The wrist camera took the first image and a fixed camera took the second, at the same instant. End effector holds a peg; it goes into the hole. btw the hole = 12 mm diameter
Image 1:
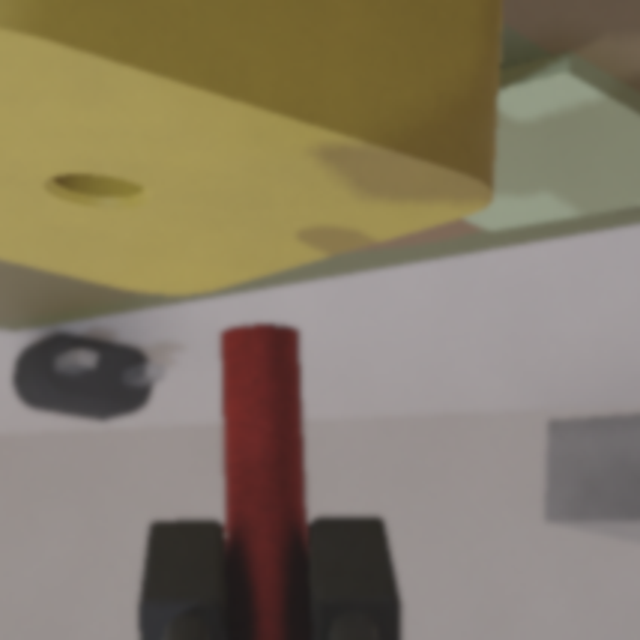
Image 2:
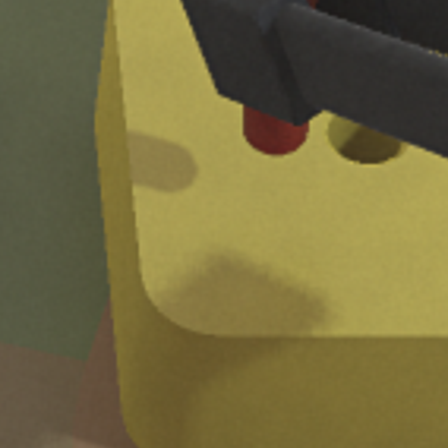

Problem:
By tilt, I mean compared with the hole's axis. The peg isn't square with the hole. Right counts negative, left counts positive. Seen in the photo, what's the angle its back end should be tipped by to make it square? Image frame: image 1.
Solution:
7°
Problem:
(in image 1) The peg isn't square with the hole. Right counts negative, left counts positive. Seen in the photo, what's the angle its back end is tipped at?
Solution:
-7°
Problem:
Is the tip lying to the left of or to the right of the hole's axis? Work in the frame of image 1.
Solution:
Right
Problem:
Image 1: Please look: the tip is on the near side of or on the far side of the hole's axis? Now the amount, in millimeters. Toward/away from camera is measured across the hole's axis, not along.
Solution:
Near side, 3.3 mm
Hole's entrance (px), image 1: [97, 191]
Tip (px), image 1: [259, 332]
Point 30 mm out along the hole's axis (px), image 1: [70, 420]
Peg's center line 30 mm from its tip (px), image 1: [268, 579]
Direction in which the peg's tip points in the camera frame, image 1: [-0.01, -0.96, 0.28]
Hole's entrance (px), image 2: [366, 130]
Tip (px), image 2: [275, 128]
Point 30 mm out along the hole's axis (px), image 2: [391, 3]
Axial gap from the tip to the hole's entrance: 17.1 mm
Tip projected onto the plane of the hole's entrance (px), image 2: [262, 199]
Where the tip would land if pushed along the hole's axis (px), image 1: [271, 201]
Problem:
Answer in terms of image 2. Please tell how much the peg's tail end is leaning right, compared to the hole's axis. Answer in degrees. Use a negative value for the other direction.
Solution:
-4
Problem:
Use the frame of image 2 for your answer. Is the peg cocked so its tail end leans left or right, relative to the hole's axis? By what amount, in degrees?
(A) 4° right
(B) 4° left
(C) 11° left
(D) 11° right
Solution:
B
